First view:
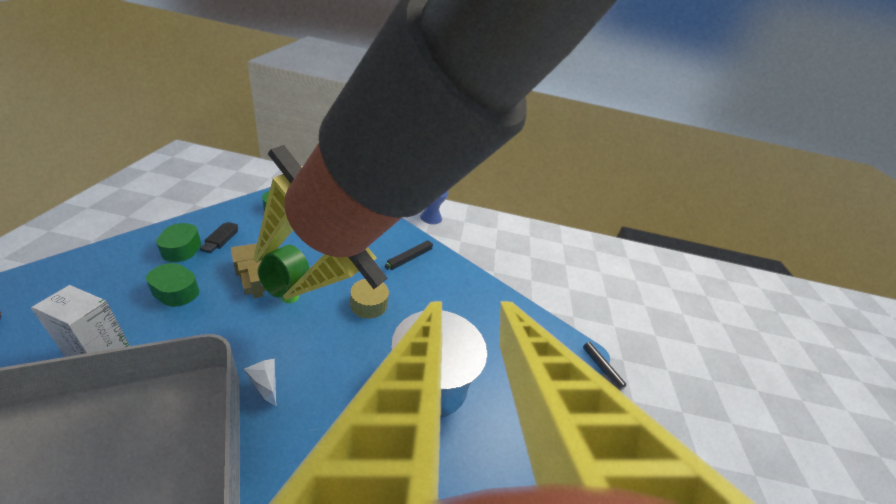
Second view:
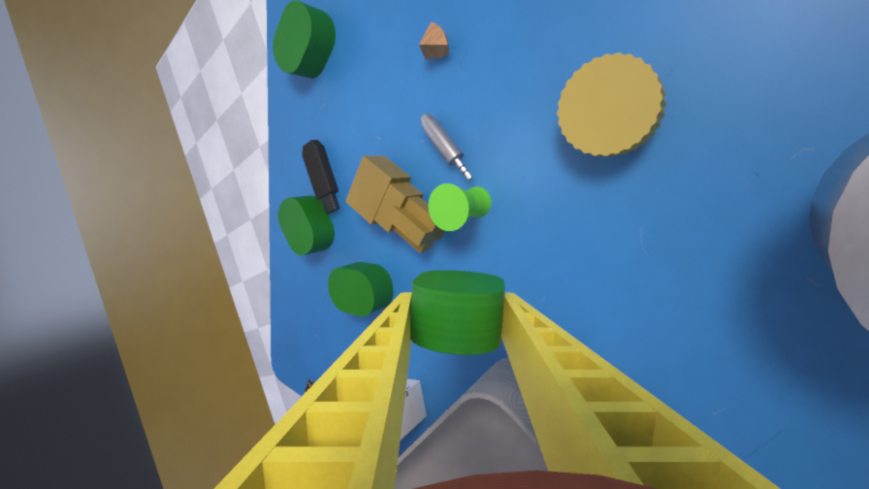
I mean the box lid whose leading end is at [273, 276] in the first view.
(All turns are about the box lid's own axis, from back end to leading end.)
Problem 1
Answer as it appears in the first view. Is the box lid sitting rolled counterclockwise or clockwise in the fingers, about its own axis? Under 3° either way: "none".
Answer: Counterclockwise

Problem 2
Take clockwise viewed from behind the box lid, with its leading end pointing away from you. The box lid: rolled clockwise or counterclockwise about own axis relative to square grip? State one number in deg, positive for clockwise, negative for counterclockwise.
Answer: +9
